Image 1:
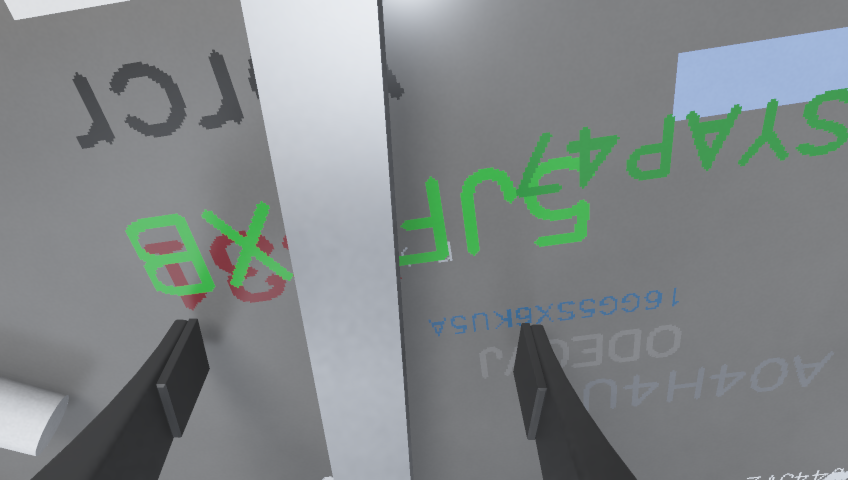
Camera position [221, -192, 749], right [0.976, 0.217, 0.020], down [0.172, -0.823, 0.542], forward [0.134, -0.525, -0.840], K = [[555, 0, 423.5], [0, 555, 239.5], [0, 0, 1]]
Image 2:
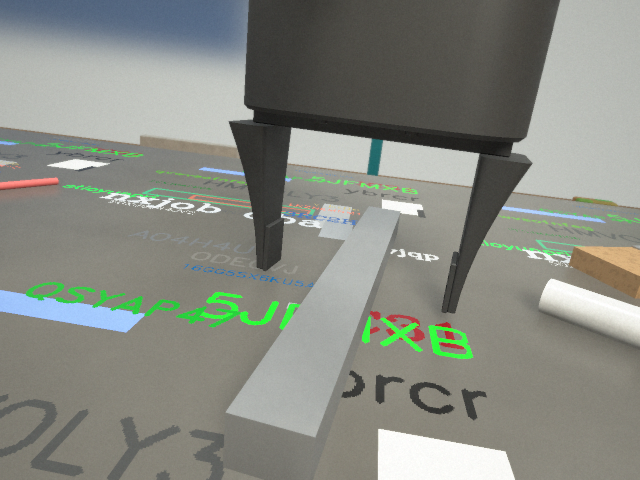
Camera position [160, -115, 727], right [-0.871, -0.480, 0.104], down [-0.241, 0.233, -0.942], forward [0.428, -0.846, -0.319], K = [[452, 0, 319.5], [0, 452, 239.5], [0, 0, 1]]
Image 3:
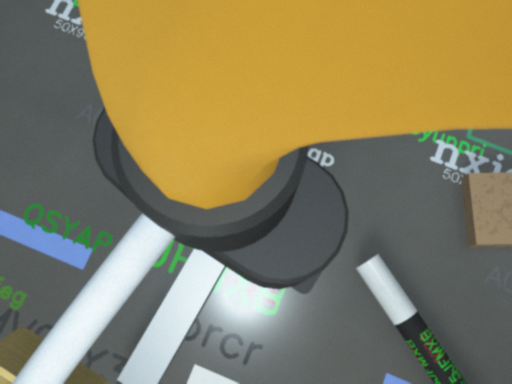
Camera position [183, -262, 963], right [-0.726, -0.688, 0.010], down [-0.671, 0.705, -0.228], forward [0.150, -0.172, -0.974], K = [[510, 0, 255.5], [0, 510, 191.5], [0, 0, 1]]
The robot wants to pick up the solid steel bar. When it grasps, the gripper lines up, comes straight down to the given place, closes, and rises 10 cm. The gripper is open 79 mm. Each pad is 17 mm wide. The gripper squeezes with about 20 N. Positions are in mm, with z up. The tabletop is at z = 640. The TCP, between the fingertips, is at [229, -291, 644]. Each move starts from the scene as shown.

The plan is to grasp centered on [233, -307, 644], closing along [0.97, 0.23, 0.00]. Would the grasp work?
Yes

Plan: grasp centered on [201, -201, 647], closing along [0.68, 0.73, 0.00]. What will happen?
It swings in the fingers, since they grip too far from its center of mass.

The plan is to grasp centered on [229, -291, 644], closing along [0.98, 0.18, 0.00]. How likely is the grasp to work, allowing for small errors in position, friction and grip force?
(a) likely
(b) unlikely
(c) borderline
a

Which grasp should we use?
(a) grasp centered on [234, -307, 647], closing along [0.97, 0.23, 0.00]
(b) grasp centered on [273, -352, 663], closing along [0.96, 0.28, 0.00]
(a)

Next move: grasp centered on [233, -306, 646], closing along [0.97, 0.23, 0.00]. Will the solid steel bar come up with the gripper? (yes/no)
yes

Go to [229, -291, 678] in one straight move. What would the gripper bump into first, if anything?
Nothing
